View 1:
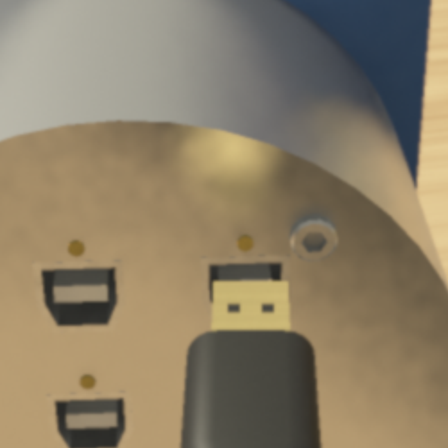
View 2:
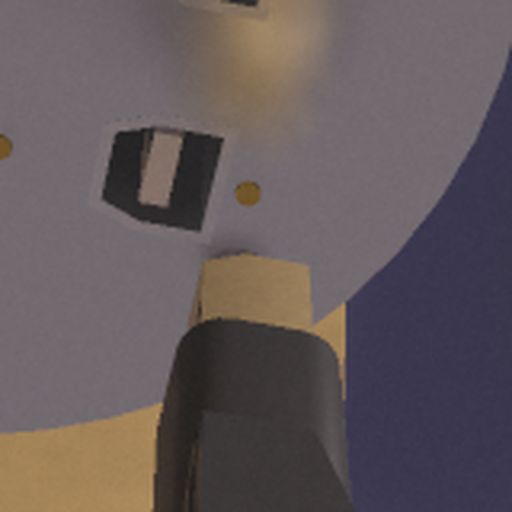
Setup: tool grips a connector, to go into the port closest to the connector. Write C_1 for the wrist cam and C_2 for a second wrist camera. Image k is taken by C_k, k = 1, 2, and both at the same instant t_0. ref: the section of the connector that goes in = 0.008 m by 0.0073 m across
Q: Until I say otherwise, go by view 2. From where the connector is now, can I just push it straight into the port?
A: Not yet. Tilt the connector's back end 3° away from the camera, pivoting on its tip. Shift the connector 6.6 mm left and 0.9 mm toward the camera. Then guide it straight in.
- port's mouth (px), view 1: (245, 291)
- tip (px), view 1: (250, 309)
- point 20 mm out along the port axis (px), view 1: (256, 387)
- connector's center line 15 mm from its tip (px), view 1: (250, 388)
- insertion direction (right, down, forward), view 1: [-0.06, -0.57, 0.82]
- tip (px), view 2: (245, 301)
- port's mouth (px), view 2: (160, 175)
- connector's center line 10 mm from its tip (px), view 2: (246, 382)
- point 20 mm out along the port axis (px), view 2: (149, 334)
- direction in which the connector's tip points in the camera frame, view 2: [0.00, -0.57, 0.82]
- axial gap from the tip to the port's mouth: 14.5 mm
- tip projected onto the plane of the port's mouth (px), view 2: (246, 189)
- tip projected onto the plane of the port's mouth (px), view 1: (243, 244)
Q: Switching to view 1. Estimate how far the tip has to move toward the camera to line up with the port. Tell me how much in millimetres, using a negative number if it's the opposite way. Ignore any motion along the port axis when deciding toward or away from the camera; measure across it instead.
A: -6.6
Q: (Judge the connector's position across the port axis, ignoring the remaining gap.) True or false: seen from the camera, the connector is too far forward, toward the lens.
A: True
